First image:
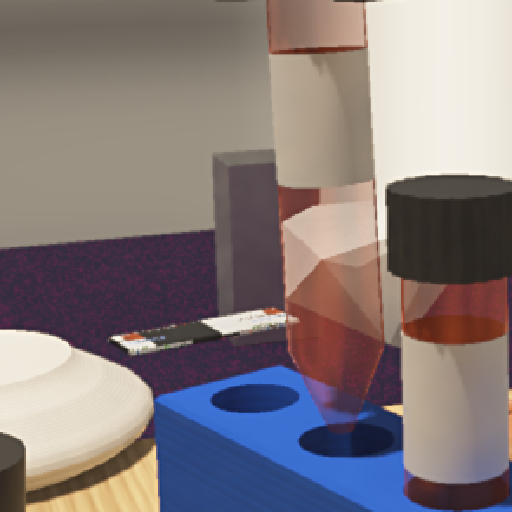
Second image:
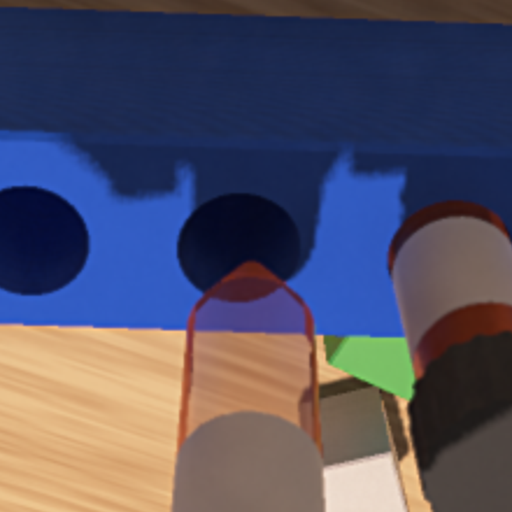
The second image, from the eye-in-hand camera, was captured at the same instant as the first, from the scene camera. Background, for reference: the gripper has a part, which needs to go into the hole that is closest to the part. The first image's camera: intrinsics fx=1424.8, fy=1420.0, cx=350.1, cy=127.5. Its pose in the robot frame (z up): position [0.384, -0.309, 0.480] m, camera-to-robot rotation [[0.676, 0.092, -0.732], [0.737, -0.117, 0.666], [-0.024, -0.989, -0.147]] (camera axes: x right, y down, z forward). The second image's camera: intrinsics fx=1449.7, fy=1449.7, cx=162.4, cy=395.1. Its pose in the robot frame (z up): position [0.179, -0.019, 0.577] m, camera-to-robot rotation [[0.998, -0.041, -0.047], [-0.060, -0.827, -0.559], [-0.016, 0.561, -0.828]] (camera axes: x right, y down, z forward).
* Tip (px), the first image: (341, 430)
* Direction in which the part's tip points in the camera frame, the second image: [0.06, -0.57, 0.82]
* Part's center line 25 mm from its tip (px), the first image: (334, 306)
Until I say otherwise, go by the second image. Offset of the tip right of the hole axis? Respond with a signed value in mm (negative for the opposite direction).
1.7
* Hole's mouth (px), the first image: (346, 439)
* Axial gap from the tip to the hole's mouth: 3.2 mm
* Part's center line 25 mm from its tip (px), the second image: (250, 363)
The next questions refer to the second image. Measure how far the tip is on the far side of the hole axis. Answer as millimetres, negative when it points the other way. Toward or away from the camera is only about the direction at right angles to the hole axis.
3.0
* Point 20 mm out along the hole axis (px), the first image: (344, 343)
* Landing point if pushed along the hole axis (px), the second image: (250, 264)
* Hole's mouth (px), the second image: (238, 249)
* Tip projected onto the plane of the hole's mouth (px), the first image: (341, 445)
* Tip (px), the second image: (251, 275)
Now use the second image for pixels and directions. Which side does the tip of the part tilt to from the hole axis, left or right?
Right
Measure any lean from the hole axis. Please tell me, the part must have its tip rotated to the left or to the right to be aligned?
To the left.
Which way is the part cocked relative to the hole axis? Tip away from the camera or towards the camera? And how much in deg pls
0°
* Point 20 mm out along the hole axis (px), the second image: (242, 315)
